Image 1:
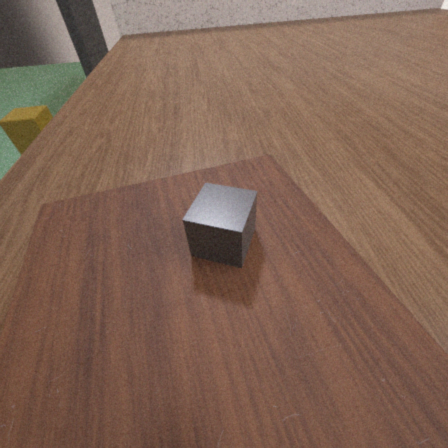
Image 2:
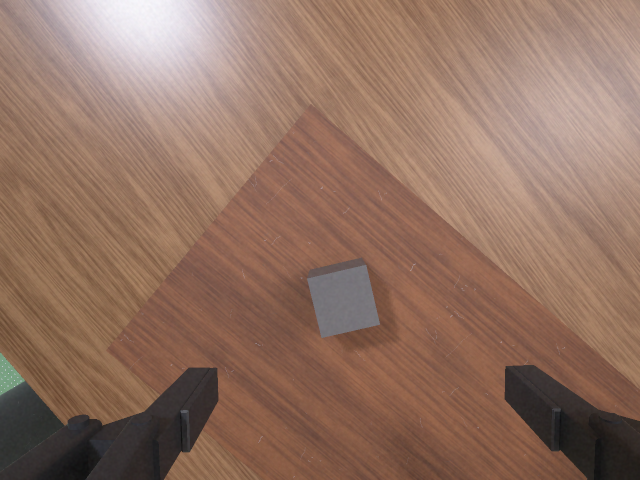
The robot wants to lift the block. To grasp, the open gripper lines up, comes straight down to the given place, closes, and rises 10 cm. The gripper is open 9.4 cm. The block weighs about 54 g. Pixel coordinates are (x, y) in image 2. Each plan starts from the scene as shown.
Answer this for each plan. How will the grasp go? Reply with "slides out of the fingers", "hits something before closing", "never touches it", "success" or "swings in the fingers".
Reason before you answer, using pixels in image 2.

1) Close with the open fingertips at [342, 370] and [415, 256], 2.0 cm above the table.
Way in: clear.
The fingers overlap it by 1.8 cm from their tips.
They meet a corner or a slope.
That's too steep for friction to hold.
Answer: slides out of the fingers

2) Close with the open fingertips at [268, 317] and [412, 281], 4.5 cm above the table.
Way in: clear.
Between the pads: nothing. They close 0.7 cm short of it.
Answer: never touches it

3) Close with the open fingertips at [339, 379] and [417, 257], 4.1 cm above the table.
Way in: clear.
Between the pads: nothing. They close 0.3 cm short of it.
Answer: never touches it

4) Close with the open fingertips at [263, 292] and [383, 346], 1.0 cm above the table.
Way in: clear.
The fingers overlap it by 2.8 cm from their tips.
They meet a corner or a slope.
That's too steep for friction to hold.
Answer: slides out of the fingers

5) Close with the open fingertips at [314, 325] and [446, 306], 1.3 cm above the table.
Way in: clear.
The fingers overlap it by 2.5 cm from their tips.
They meet a corner or a slope.
That's too steep for friction to hold.
Answer: slides out of the fingers

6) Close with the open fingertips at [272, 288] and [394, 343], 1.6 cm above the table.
Way in: clear.
The fingers overlap it by 2.3 cm from their tips.
They meet a corner or a slope.
That's too steep for friction to hold.
Answer: slides out of the fingers
